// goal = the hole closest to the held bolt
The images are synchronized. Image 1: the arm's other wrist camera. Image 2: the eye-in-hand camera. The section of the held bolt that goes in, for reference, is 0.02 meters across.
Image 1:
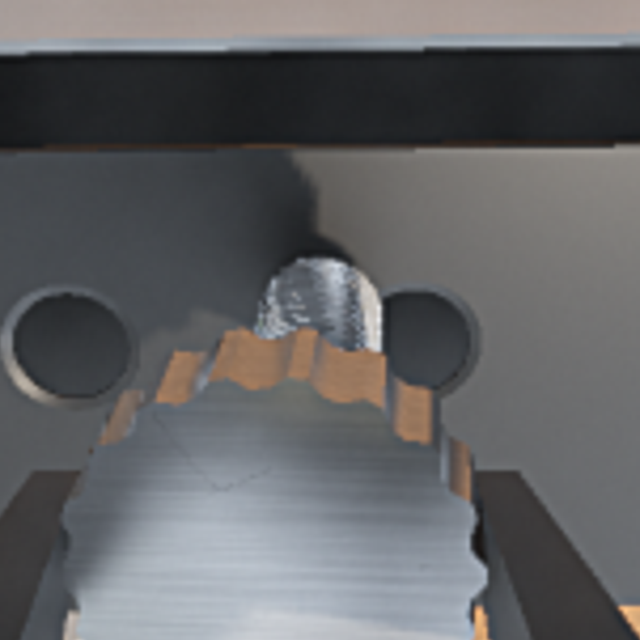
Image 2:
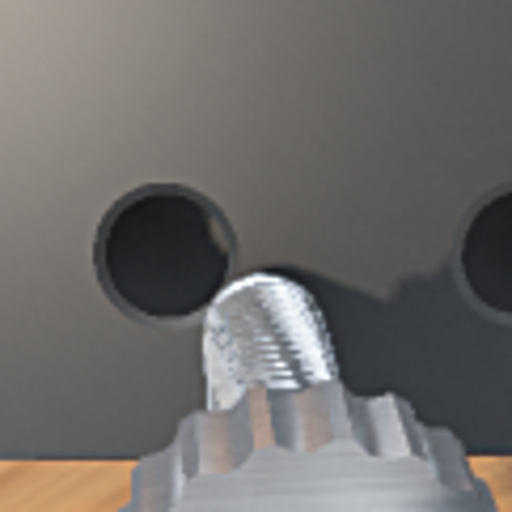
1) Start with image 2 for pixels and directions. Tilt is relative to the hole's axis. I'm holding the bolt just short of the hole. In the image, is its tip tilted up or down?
Up
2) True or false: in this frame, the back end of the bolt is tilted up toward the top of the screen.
False
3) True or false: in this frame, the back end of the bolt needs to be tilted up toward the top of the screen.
True
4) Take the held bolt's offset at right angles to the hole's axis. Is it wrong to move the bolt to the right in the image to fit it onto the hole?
Yes
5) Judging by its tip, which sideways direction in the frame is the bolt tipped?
Left
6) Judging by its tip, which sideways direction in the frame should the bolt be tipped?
Right
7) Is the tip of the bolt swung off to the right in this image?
No.
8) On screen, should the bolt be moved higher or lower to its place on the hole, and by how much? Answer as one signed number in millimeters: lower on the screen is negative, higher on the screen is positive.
+10.0 mm
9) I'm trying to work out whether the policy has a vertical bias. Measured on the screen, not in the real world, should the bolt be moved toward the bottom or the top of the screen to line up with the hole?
Top
